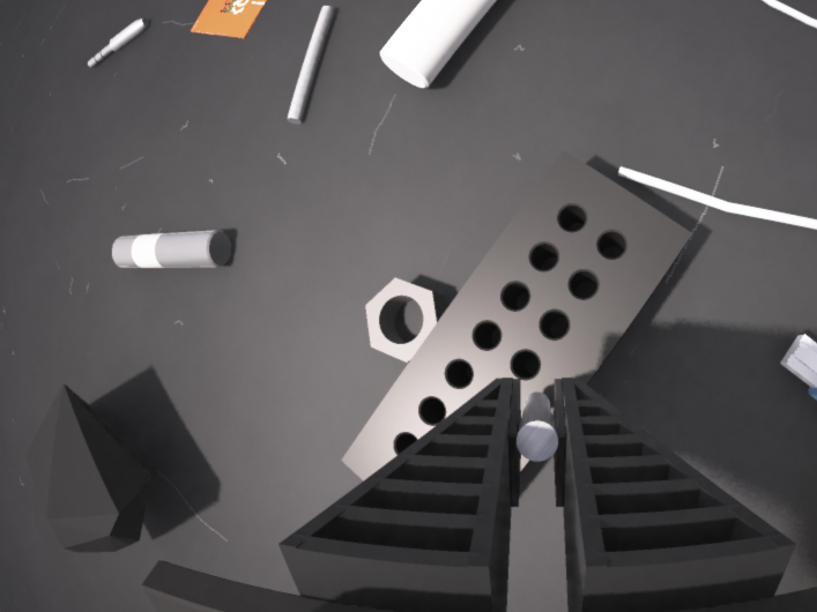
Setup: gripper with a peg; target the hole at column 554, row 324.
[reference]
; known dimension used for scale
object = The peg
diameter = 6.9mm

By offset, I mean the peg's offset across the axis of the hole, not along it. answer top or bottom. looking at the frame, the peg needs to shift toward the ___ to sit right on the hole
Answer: top

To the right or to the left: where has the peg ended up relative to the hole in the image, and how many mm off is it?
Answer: To the left, 4 mm

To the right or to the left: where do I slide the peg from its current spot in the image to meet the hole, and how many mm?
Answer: To the right, 4 mm

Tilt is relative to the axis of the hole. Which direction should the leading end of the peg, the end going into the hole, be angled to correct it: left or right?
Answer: right

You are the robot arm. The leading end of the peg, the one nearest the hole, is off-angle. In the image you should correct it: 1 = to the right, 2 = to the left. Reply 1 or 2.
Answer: 1

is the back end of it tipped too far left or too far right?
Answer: right
